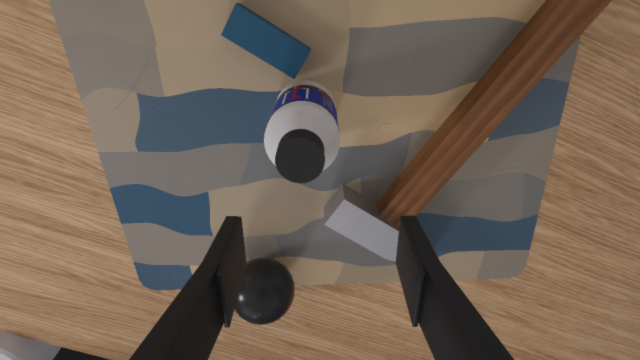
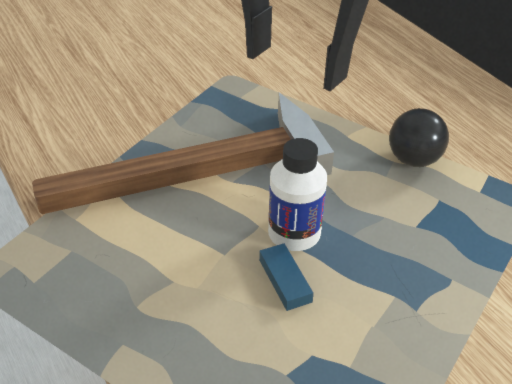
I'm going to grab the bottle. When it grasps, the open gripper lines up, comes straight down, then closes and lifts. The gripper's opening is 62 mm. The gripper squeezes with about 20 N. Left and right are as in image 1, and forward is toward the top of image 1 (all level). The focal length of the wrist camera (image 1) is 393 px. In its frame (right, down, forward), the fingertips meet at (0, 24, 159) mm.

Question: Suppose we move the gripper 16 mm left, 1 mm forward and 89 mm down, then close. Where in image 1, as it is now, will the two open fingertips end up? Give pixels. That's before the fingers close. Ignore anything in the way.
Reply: (243, 152) and (345, 152)

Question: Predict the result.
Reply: It's held firmly, and lifts cleanly.

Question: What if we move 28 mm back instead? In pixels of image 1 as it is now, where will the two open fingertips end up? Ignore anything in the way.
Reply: (249, 292) and (392, 292)

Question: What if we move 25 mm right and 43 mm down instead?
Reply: (309, 189) and (432, 189)

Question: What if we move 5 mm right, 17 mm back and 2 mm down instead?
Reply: (259, 268) and (404, 268)

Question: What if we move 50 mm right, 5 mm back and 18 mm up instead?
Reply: (371, 279) and (539, 279)
